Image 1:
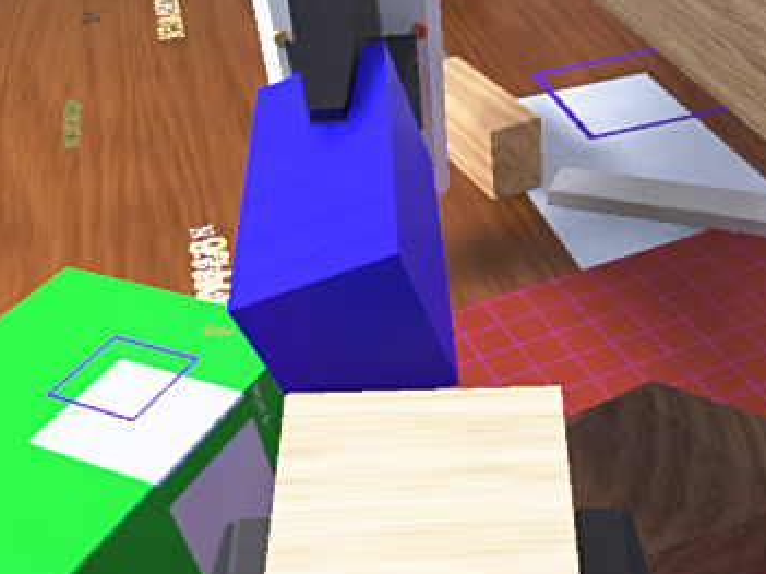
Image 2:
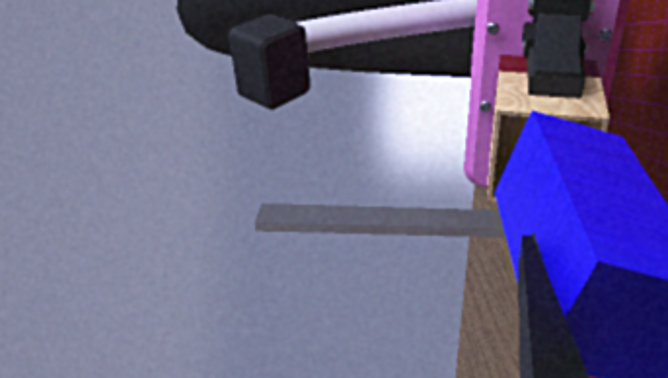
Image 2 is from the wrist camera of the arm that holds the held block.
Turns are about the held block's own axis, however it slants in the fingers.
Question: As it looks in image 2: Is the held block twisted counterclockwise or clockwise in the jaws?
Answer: clockwise
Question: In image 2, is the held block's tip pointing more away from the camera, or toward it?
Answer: away
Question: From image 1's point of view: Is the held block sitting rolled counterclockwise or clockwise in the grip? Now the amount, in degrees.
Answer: counterclockwise, 17°
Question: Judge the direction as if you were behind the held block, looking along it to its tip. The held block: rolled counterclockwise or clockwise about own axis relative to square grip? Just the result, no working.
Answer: clockwise
